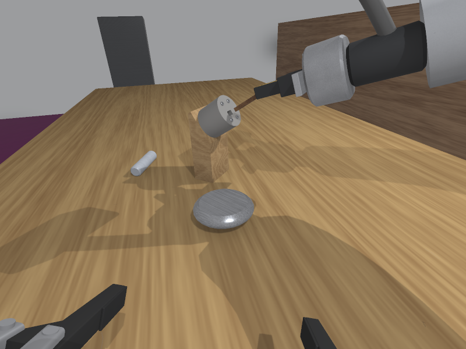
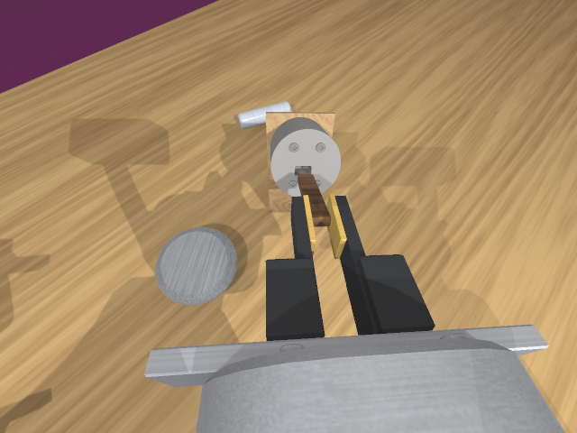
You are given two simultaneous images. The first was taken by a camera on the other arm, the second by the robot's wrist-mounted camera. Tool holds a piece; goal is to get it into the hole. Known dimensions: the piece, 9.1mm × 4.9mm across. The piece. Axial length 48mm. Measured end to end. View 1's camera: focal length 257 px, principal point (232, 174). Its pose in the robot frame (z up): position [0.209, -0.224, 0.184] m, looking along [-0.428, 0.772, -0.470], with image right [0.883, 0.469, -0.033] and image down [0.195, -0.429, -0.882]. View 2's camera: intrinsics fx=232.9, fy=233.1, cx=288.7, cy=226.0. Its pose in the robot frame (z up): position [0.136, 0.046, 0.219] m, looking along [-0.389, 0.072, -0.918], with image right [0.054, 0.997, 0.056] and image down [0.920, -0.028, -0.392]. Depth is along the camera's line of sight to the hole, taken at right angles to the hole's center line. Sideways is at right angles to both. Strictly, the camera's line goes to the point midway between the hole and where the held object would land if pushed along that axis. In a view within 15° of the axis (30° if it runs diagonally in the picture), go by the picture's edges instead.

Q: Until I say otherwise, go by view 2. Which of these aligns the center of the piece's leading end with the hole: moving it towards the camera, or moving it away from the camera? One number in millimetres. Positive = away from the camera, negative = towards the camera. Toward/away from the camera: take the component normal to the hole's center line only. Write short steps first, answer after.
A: View 2: tip at (305, 177), hole at (303, 171)
View 1: tip at (236, 109), hole at (230, 112)
Let g be the gap along the axis, d the offset away from view 2's camera, and s the offset to the right in view 2
s ≈ -0.2 mm
In view 2 it looks 4.2 mm out along the axis: 0.38 g + 0.92 d = 4.2
In view 1 it looks 8.8 mm out along the axis: 0.85 g + 0.16 d + 0.51 s = 8.8
Solving: g = 10.4 mm, d = 0.3 mm
Answer: -0.3
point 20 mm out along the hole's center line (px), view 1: (241, 105)
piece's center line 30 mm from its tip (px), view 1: (254, 97)
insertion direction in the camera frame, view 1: [-0.73, 0.31, 0.61]
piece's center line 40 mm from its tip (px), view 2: (316, 212)
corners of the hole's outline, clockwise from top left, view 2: (295, 166), (311, 166), (310, 175), (294, 175)
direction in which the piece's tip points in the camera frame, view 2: [-0.08, -0.56, 0.82]
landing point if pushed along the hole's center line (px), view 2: (303, 171)
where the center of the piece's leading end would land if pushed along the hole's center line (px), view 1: (230, 113)
